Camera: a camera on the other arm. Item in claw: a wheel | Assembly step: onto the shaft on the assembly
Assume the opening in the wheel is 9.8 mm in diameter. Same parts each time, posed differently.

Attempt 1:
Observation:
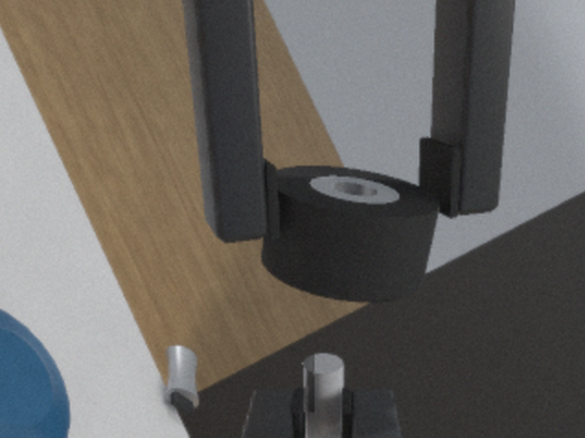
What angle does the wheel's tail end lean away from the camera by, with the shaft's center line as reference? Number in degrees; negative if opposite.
1.8
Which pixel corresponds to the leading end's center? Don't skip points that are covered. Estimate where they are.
[342, 269]
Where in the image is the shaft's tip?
[323, 363]
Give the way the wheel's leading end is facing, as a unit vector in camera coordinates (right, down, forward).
[-0.14, 0.87, 0.47]
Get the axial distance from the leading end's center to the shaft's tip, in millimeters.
23.6 mm

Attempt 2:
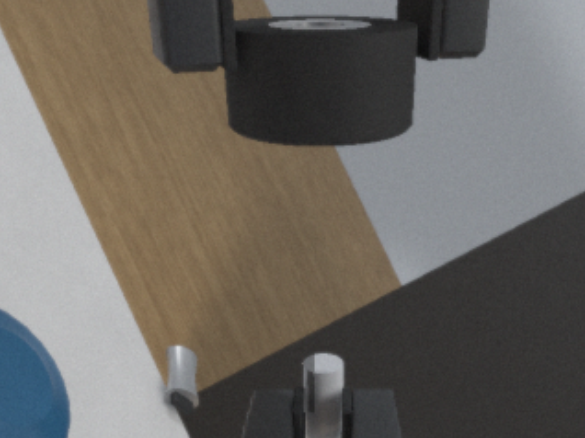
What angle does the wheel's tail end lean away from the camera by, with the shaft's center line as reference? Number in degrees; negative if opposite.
0.0
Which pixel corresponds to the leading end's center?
[320, 125]
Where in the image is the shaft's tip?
[323, 363]
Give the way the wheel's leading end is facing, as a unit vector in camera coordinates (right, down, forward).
[0.00, 0.86, 0.51]
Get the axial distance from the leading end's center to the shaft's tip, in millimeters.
55.6 mm

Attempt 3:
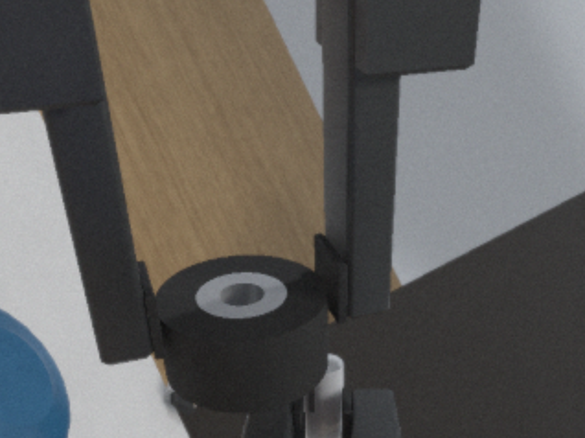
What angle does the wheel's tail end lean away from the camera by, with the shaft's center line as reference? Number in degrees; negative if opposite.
-5.3
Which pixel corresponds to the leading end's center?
[247, 364]
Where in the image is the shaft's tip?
[323, 363]
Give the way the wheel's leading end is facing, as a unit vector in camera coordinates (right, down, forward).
[0.00, 0.81, 0.58]
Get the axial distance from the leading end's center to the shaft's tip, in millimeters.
4.0 mm
